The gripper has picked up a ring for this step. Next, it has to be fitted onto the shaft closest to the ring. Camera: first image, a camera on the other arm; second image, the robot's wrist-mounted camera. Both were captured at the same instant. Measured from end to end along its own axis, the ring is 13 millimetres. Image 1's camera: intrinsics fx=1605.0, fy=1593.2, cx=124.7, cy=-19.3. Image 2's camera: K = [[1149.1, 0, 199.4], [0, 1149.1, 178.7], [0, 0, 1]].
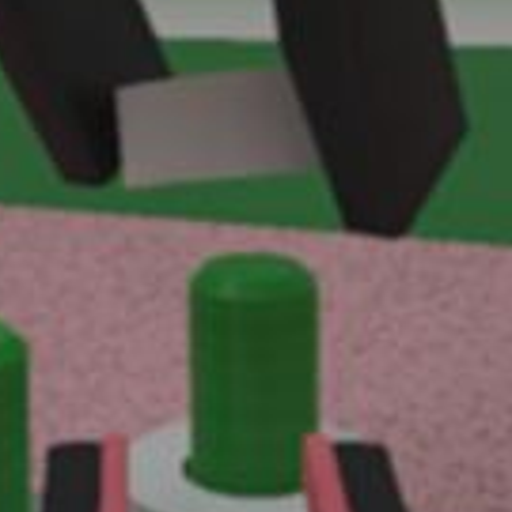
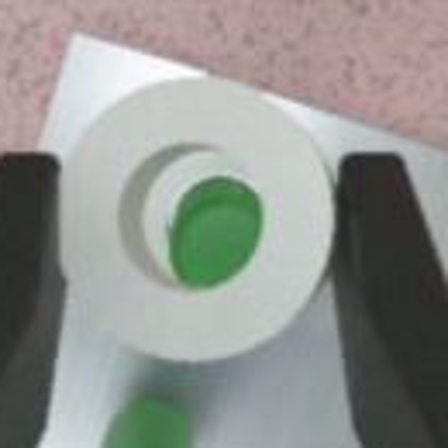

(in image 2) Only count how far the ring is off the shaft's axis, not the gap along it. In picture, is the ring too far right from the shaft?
No

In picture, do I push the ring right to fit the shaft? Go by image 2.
Yes

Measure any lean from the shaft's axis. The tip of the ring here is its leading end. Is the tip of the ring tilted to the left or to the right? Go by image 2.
The tip is tilted to the right.

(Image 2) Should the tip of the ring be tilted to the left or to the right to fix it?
The tip should be tilted to the left.

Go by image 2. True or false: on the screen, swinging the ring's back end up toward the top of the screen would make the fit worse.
True

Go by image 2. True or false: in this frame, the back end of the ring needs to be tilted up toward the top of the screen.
False

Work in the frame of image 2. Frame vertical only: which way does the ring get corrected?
Toward the bottom

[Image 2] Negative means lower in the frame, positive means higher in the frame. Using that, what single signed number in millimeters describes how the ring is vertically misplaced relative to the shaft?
+6 mm
